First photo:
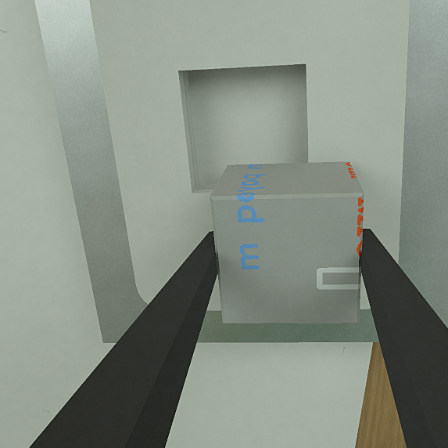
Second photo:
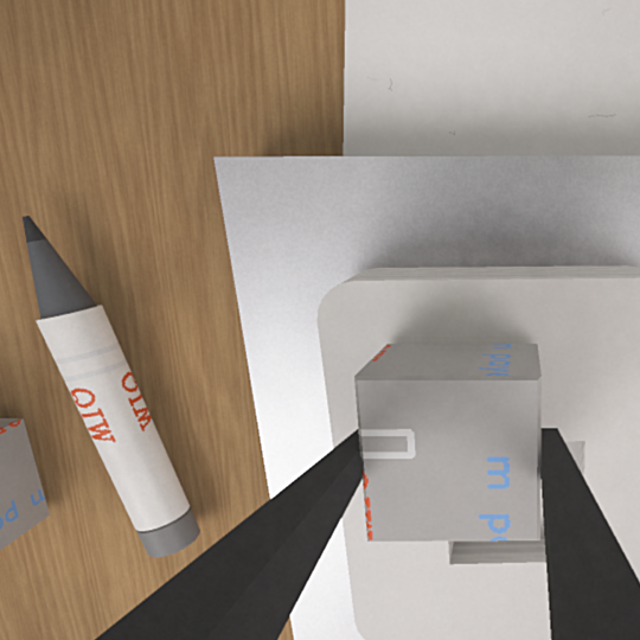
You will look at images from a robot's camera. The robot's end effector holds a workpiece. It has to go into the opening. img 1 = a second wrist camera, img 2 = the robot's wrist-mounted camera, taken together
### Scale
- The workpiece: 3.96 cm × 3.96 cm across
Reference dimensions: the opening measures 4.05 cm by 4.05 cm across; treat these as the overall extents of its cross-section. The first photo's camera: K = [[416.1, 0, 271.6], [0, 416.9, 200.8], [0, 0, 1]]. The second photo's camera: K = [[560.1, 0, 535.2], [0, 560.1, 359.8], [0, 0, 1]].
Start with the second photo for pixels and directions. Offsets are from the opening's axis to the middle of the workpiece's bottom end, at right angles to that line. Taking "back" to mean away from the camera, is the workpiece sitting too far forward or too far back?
too far forward
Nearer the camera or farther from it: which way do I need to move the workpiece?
Farther from it.
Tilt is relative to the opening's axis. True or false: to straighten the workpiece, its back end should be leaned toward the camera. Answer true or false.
false
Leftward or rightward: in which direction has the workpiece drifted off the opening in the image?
Leftward
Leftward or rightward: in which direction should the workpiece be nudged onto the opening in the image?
Rightward
